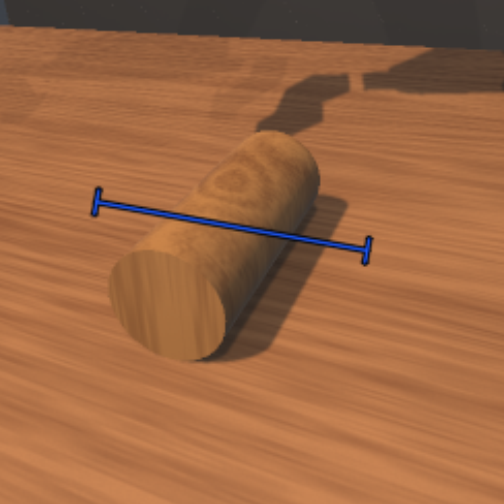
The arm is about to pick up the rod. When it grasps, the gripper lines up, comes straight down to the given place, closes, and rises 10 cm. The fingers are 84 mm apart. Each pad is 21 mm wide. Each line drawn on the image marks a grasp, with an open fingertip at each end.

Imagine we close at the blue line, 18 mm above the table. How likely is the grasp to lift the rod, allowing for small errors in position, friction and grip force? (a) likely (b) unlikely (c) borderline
a
